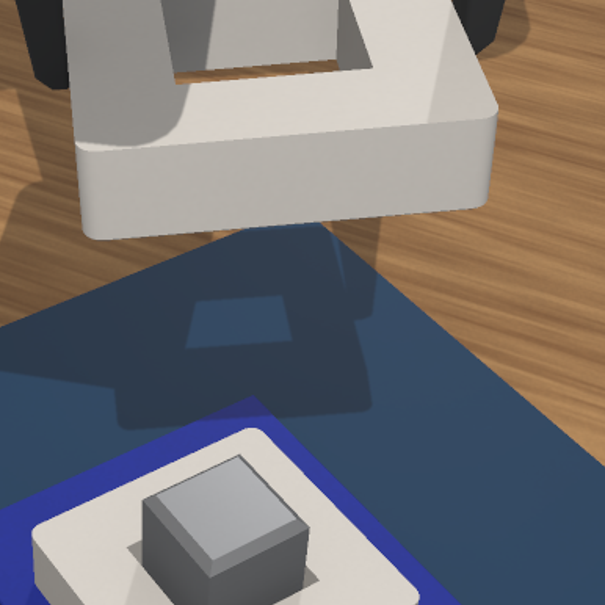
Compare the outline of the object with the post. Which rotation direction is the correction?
Counterclockwise
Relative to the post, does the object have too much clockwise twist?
Yes.
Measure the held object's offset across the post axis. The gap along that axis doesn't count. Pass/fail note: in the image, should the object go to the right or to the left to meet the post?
To the left
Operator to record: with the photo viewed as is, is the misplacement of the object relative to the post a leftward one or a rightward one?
Rightward
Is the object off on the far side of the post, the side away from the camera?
No
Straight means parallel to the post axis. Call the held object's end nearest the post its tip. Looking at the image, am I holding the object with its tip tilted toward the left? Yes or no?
No
